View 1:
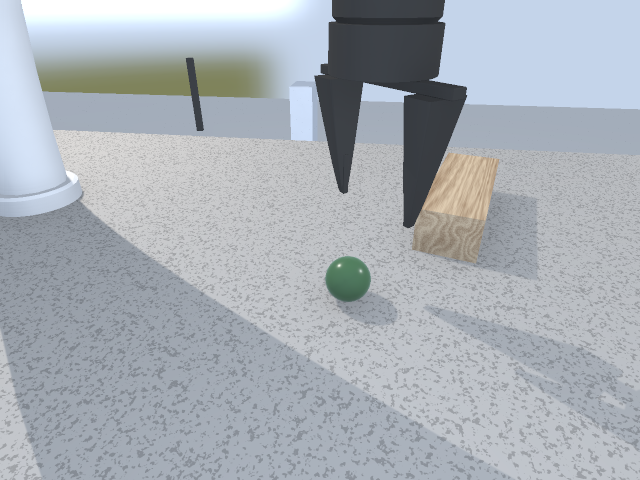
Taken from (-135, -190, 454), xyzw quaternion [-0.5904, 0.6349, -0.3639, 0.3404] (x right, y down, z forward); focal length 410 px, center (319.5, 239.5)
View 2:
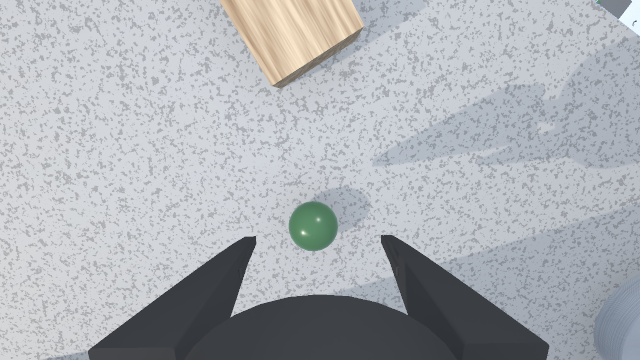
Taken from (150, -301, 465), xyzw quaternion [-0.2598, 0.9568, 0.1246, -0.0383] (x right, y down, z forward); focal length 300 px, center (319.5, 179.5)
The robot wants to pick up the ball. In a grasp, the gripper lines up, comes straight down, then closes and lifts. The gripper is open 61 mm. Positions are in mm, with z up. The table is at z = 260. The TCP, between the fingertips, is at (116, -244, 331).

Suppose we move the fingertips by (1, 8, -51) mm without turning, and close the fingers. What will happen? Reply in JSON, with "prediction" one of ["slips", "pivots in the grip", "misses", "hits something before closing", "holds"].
{"prediction": "slips"}

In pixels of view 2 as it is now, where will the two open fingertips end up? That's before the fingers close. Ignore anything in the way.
(263, 213) and (356, 212)

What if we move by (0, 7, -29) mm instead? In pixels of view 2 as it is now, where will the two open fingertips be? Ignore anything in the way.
(260, 227) and (364, 226)

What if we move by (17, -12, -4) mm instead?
(239, 200) and (364, 199)
